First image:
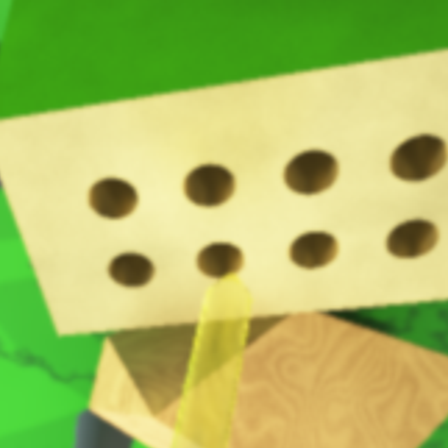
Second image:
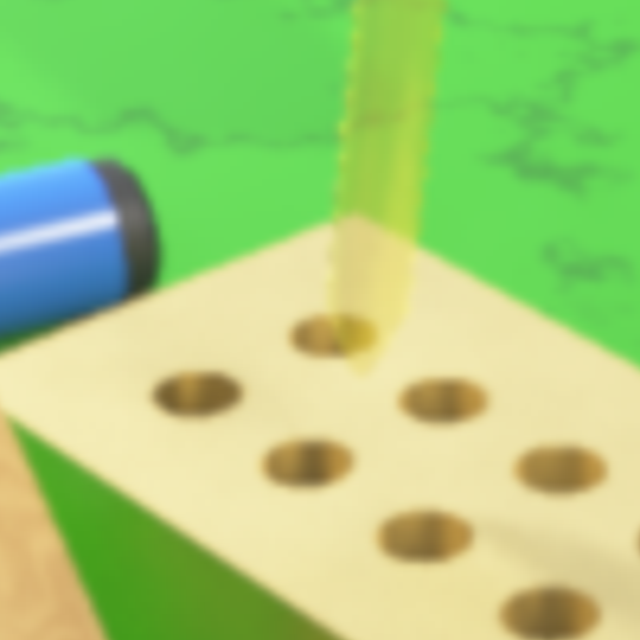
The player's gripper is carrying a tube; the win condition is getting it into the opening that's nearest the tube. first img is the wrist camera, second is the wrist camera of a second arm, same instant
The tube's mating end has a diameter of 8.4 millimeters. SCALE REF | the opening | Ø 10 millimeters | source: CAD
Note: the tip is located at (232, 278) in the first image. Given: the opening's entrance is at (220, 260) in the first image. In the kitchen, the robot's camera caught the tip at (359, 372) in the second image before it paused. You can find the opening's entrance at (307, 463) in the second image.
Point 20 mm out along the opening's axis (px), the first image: (218, 334)
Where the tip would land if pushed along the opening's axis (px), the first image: (233, 241)
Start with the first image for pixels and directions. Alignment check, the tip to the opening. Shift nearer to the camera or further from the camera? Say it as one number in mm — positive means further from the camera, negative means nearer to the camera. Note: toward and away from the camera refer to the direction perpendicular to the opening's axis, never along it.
5.0
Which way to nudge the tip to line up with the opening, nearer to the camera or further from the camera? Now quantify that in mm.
Further, 5.0 mm
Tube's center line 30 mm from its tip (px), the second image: (391, 86)
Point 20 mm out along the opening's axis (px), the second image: (300, 293)
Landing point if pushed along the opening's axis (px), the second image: (362, 458)
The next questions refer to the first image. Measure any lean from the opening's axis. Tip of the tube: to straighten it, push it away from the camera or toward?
Toward
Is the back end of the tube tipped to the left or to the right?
left
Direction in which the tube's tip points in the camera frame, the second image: [-0.15, 0.93, 0.33]
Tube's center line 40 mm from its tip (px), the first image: (206, 410)
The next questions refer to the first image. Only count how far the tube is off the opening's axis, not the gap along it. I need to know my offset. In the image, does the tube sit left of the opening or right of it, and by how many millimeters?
Right of it, 2.5 mm
